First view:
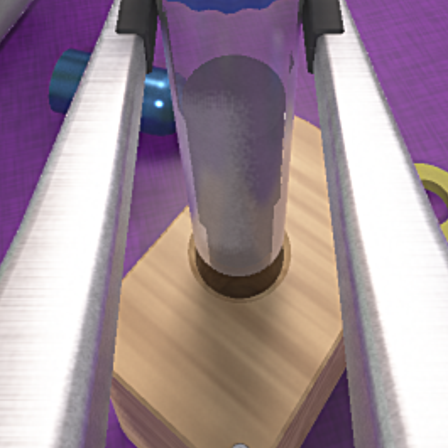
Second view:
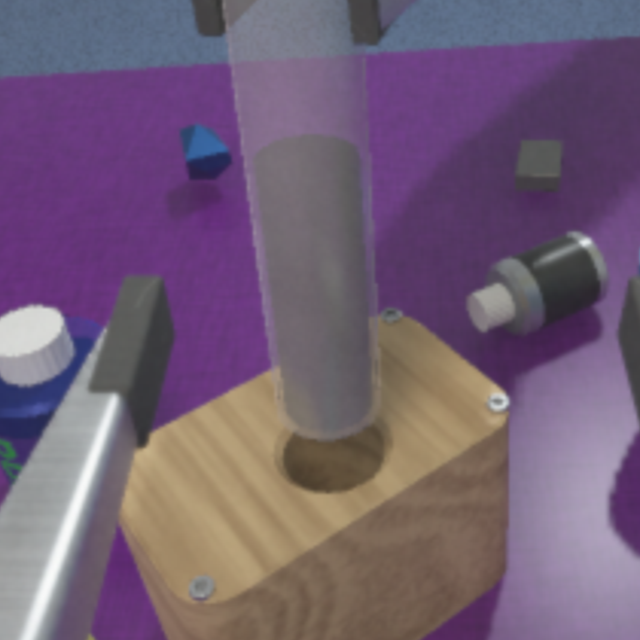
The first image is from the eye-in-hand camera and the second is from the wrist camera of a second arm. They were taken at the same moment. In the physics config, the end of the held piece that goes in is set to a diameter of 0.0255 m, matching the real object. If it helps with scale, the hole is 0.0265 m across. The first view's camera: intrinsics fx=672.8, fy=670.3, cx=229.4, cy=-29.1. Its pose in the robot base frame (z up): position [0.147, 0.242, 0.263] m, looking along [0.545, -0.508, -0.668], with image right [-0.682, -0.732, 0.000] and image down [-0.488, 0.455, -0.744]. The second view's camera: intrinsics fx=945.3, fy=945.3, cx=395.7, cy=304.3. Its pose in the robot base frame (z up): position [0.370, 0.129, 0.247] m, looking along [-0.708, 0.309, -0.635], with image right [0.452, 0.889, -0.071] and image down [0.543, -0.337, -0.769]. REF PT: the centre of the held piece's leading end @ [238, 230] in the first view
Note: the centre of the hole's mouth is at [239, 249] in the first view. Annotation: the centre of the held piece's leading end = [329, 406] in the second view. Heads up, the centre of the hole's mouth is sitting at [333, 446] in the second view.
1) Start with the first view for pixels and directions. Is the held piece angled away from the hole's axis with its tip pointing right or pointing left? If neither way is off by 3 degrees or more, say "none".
none
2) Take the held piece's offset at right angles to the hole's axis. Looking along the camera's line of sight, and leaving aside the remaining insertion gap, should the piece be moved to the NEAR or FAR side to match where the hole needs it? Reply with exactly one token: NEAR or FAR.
FAR
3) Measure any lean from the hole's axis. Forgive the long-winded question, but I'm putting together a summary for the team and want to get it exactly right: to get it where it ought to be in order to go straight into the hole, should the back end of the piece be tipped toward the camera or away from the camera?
Away
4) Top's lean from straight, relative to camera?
4° toward the camera.
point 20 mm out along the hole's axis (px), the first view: [240, 216]
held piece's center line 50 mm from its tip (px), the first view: [235, 140]
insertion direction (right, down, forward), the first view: [0.00, 0.74, 0.67]
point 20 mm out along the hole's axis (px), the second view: [323, 390]
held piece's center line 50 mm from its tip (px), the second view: [313, 232]
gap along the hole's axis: 13.6 mm
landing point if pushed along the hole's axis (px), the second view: [335, 444]
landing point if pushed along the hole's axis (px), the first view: [238, 253]
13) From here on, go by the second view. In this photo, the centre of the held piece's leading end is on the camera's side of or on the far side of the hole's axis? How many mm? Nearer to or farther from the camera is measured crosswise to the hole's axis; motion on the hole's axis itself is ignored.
far side, 0.7 mm
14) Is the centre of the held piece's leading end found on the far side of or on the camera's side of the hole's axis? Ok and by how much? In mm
far side, 0.7 mm
